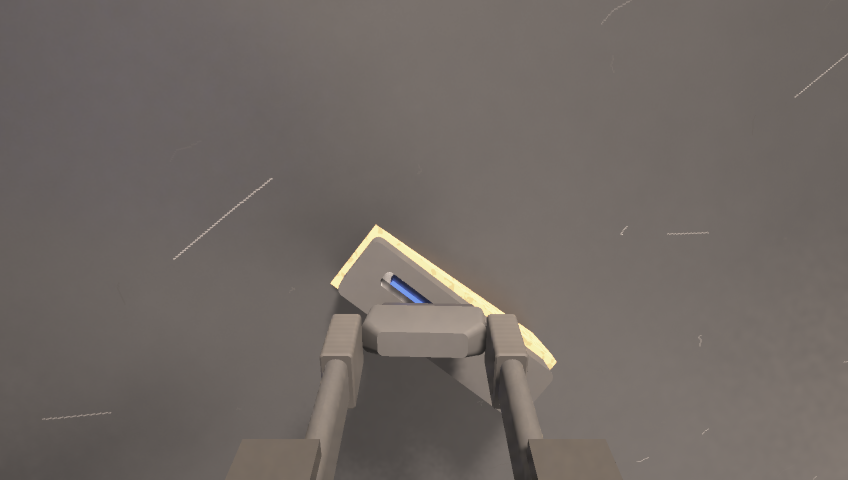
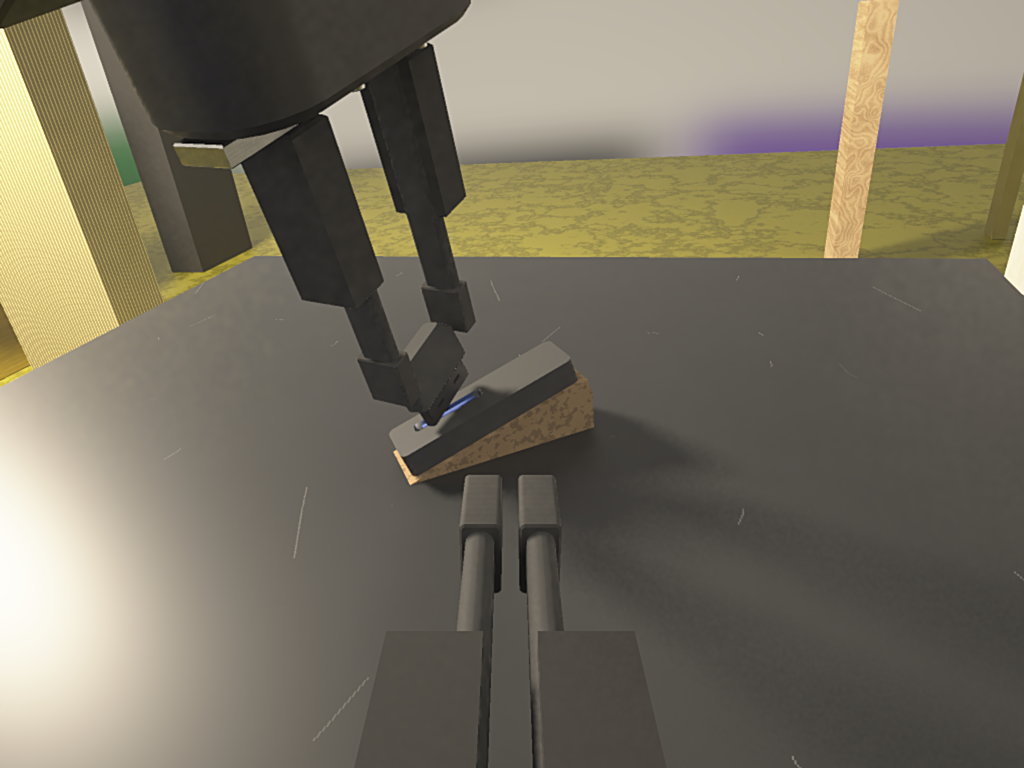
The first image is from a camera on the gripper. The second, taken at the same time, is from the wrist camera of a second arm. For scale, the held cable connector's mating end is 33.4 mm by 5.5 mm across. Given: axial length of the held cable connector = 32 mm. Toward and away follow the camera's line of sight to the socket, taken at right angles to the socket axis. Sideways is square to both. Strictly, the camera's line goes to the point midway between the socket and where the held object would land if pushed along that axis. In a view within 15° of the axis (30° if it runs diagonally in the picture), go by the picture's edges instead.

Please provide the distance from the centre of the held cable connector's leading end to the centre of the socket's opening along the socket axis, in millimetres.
4.3

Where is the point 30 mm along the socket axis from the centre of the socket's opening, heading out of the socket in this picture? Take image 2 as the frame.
x=419, y=356

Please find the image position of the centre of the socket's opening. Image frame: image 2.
x=448, y=409

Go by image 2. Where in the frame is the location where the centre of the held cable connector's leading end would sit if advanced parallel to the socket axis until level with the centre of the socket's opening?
x=452, y=406

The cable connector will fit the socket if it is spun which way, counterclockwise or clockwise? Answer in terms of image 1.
clockwise

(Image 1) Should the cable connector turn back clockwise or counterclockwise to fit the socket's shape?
clockwise

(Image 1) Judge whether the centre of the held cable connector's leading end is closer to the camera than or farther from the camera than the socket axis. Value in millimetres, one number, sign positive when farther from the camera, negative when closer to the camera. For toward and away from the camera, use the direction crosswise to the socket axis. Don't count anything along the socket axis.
1.1

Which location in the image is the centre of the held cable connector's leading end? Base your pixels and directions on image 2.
x=448, y=398

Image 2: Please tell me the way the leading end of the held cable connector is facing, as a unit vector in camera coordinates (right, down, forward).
[0.37, 0.71, 0.60]

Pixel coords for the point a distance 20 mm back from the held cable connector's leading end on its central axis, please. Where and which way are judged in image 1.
x=424, y=330

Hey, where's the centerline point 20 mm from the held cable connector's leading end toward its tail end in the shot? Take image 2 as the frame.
x=428, y=365

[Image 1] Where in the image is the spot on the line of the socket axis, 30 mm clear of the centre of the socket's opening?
x=422, y=332

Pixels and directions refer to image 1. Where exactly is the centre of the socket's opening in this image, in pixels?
x=420, y=304

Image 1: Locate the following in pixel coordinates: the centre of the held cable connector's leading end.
x=428, y=310

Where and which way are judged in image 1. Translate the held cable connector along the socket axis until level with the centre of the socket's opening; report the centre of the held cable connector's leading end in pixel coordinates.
x=427, y=306

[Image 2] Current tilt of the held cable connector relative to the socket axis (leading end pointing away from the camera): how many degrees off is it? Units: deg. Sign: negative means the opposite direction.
4

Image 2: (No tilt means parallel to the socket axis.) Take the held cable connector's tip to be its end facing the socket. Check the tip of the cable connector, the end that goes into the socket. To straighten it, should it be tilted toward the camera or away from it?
Toward the camera
